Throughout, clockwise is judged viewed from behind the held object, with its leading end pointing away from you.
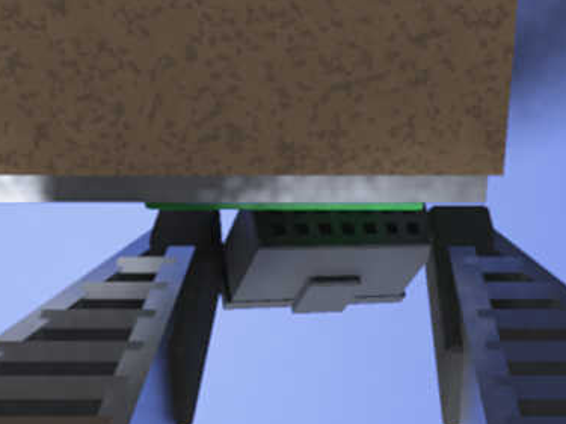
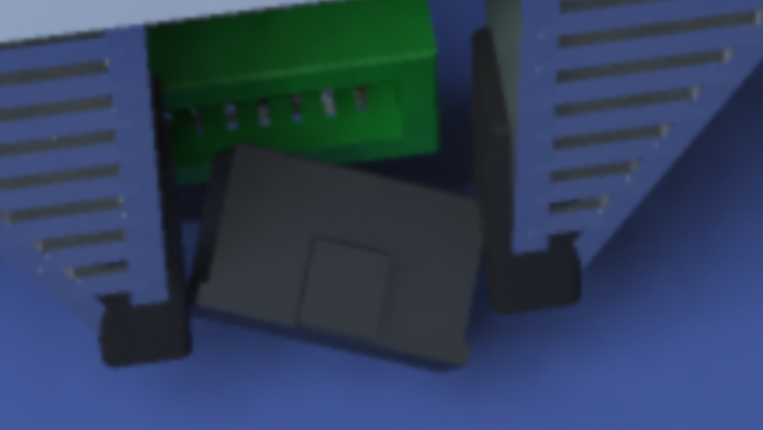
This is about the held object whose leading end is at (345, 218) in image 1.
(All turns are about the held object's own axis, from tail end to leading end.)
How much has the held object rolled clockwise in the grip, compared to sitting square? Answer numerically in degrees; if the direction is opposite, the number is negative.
+13
